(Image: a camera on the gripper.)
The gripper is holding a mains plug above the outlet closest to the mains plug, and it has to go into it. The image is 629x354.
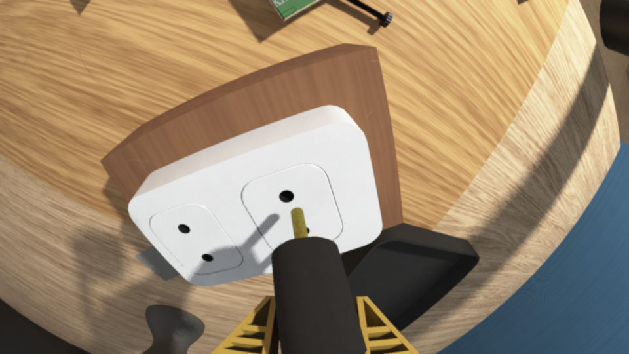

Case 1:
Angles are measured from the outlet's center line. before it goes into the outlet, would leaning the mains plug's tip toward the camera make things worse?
yes

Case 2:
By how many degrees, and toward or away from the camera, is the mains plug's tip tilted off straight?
8.0 degrees, toward the camera.

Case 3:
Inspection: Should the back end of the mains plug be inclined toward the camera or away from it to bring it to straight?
The back end should be inclined 8.0° toward the camera.

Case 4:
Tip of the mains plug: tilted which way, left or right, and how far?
2.0° to the left

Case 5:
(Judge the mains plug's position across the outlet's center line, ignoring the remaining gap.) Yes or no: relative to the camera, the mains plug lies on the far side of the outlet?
Yes

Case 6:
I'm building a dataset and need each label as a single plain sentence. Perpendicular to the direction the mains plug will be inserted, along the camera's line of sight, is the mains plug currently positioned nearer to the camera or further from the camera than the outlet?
It is positioned further from the camera.

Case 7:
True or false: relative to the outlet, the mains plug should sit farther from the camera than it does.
False

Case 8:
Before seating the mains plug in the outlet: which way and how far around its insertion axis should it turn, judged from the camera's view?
counterclockwise 16.5°

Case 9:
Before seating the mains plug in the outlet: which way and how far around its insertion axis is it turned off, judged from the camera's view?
clockwise 16.5°

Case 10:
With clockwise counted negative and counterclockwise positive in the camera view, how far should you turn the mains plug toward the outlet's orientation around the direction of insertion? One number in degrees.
+16.5°
